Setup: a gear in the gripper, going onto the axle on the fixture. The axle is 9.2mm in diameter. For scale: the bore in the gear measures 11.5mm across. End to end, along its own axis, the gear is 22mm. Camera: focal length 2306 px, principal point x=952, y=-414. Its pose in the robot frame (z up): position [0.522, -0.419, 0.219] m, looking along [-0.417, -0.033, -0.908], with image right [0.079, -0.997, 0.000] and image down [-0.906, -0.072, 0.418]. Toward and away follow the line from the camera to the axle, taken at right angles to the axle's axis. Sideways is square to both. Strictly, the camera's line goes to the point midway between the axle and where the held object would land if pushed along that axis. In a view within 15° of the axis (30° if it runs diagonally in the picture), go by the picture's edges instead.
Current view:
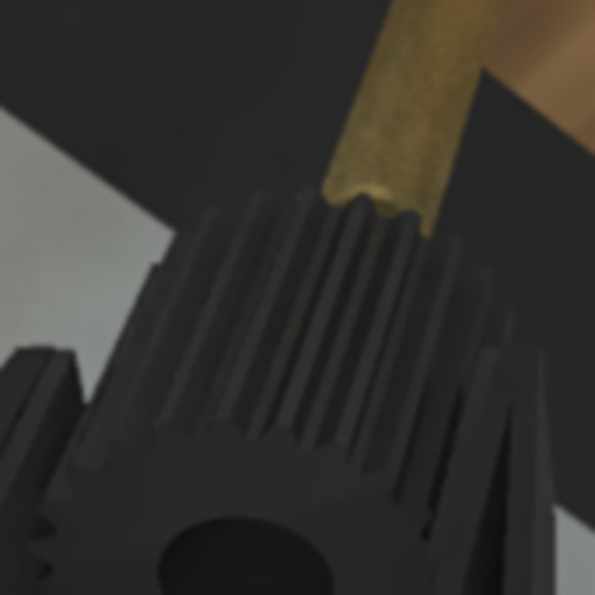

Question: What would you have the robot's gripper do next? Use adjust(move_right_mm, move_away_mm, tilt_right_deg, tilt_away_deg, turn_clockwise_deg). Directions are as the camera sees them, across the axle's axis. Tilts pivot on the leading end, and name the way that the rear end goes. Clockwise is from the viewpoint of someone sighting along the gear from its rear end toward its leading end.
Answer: adjust(0.2, 0.7, 0, 0, 0)
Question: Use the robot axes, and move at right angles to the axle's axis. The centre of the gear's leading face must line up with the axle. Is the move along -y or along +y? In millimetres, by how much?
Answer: 0 mm
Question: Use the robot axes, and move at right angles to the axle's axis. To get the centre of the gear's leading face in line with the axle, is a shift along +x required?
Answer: no
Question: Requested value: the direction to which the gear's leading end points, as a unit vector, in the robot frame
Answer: [0.00, 0.00, -1.00]
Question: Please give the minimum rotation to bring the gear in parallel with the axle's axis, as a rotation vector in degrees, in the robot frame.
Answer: [0, 0, 0]
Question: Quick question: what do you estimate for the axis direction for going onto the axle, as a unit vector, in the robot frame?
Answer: [0.00, 0.00, -1.00]
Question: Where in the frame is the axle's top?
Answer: x=368, y=236
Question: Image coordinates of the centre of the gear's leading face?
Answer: x=329, y=338
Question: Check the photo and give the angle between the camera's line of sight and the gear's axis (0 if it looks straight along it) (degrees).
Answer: 44
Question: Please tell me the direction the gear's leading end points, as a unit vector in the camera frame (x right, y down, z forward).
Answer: [0.00, -0.42, 0.91]
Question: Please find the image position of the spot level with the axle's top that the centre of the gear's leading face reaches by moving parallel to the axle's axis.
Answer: x=367, y=228
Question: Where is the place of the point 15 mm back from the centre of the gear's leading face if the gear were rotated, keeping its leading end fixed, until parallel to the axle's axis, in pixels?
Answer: x=275, y=495
